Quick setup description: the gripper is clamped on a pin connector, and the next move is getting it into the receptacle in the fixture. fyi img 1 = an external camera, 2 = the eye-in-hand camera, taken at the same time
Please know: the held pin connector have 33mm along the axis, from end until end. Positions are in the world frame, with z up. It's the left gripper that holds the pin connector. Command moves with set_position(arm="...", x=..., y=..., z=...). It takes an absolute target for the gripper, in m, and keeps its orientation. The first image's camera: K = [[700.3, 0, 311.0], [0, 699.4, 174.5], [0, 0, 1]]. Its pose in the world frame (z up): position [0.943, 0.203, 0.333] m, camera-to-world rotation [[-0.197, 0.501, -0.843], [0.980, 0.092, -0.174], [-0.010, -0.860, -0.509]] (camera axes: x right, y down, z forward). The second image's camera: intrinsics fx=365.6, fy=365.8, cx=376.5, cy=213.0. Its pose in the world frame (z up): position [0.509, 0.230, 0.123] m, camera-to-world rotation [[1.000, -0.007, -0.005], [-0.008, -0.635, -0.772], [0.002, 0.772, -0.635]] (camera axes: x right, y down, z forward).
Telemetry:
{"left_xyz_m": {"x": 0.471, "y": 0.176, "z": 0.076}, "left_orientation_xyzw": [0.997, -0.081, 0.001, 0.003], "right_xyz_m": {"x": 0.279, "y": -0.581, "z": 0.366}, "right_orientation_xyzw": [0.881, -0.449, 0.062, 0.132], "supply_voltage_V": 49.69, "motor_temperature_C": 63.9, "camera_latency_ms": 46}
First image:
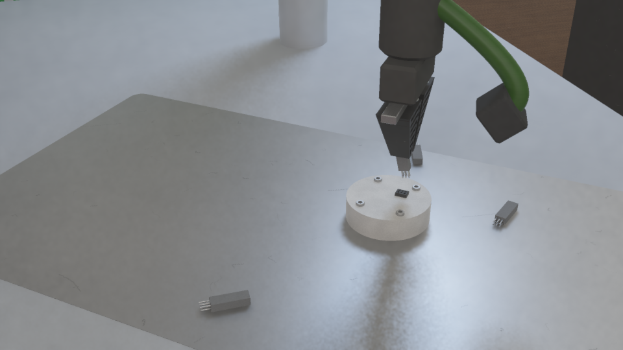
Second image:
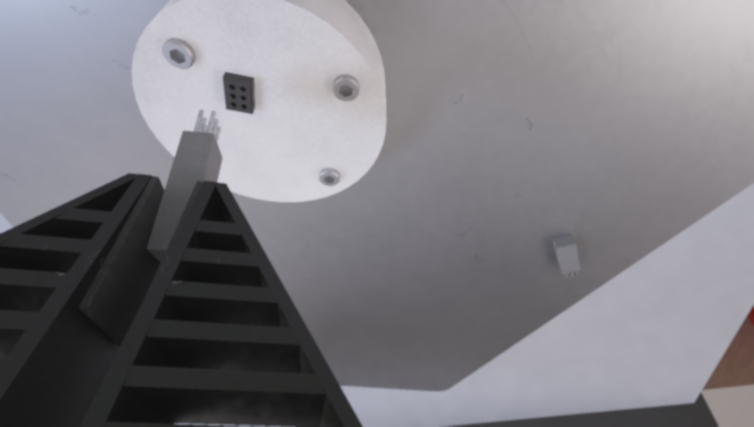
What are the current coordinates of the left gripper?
{"x": 0.471, "y": 0.176, "z": 0.076}
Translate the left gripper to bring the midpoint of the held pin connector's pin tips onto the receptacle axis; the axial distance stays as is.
set_position(arm="left", x=0.473, y=0.174, z=0.076)
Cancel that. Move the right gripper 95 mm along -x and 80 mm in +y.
set_position(arm="right", x=0.184, y=-0.501, z=0.366)
